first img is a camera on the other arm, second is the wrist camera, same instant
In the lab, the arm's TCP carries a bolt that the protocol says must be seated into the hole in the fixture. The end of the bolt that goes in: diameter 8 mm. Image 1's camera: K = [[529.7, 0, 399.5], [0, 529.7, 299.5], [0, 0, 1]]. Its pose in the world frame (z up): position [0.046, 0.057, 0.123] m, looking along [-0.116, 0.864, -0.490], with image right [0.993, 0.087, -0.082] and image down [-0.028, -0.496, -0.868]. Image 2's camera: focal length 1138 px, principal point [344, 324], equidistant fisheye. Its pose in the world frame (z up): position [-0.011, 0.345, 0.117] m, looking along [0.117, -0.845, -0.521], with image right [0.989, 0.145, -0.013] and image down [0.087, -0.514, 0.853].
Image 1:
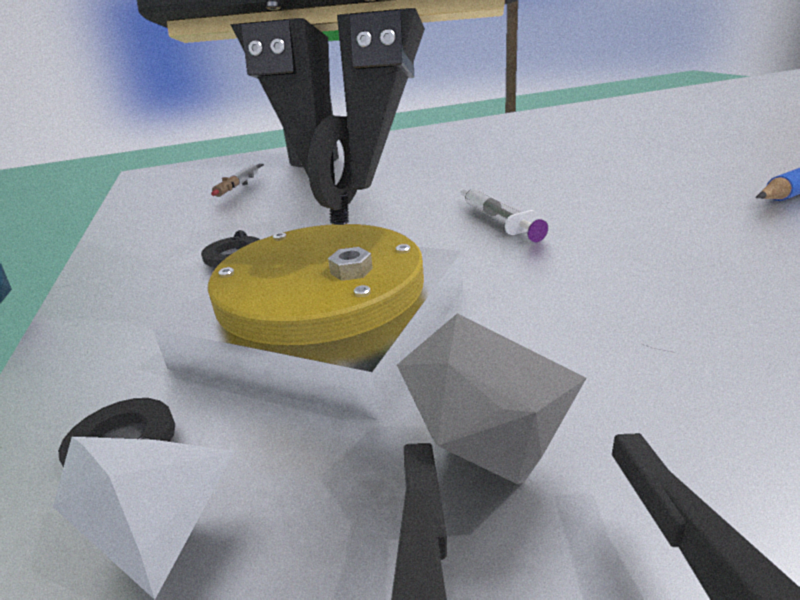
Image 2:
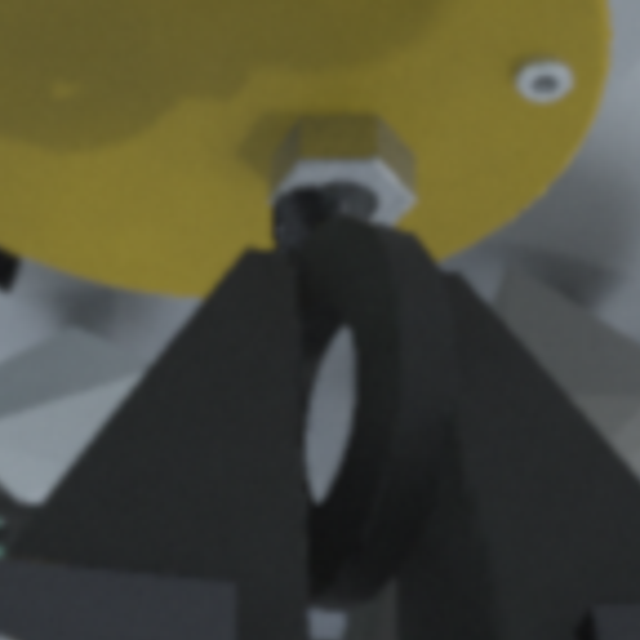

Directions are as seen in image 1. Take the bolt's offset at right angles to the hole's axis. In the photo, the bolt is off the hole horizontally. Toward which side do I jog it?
The right side

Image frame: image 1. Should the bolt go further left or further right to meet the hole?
right

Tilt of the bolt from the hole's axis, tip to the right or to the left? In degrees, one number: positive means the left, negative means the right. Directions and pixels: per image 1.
6.0

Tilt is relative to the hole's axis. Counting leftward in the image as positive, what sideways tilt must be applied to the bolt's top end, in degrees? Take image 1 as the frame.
6.0°

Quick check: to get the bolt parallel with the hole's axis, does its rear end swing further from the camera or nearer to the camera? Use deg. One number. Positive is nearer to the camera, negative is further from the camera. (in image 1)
1.6

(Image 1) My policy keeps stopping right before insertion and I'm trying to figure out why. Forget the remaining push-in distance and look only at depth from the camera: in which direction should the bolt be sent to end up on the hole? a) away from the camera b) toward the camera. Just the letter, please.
b
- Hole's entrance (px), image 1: [349, 255]
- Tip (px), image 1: [339, 222]
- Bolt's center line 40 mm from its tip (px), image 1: [335, 118]
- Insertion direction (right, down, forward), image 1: [0.08, 0.87, 0.49]
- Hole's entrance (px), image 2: [341, 203]
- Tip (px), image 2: [309, 206]
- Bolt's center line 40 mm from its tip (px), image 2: [345, 587]
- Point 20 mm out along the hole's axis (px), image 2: [339, 357]
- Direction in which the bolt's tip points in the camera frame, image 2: [-0.09, -0.83, 0.55]
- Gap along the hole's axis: 9.5 mm
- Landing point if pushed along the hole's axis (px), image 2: [312, 134]
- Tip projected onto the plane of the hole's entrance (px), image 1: [342, 244]

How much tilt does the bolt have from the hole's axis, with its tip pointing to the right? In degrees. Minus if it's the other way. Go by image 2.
-5.8

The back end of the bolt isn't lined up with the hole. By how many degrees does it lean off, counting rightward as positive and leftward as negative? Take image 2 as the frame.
+5.8°

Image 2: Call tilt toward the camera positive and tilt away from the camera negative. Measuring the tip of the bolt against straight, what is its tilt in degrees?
-2.3°

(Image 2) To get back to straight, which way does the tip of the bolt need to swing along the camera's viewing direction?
Toward the camera
